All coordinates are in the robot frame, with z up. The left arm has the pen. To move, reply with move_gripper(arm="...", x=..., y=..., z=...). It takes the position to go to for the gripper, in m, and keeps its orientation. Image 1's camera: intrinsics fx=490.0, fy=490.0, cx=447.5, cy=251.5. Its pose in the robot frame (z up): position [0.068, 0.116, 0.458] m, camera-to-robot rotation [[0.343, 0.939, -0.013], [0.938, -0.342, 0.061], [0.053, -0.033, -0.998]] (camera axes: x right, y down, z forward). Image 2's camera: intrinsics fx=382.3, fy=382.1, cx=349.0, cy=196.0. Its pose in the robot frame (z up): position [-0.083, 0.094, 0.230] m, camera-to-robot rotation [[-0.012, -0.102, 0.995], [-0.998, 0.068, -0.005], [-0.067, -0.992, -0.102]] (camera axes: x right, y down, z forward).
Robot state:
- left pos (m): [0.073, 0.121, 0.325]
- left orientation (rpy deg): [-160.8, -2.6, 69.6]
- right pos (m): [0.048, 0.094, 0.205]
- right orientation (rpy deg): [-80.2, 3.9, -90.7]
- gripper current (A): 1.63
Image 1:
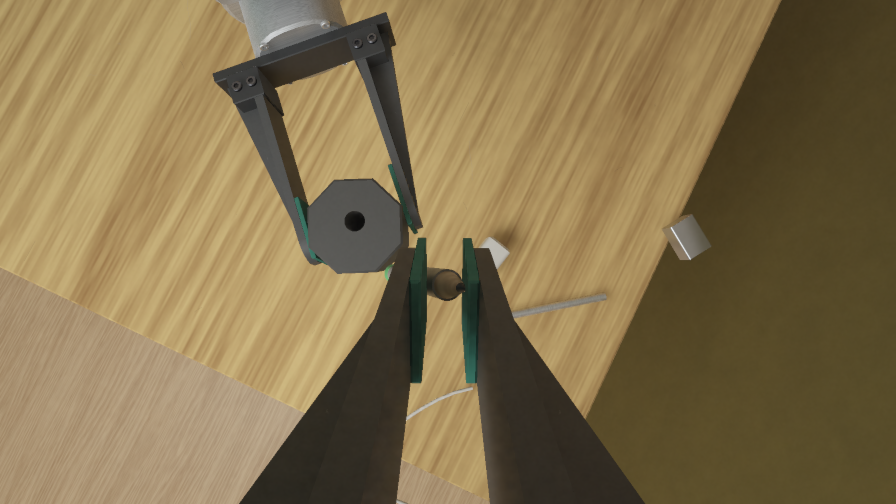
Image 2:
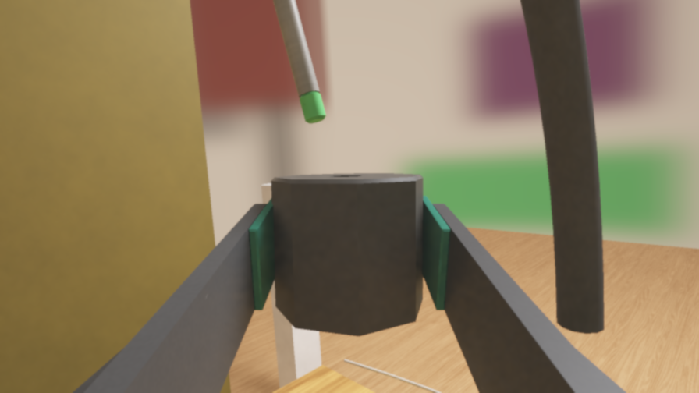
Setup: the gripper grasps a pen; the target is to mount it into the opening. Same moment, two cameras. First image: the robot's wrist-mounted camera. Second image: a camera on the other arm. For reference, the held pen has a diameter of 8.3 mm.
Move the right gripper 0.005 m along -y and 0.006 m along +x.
move_gripper(arm="right", x=0.054, y=0.089, z=0.205)

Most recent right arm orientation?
[-80.2, 3.9, -90.7]
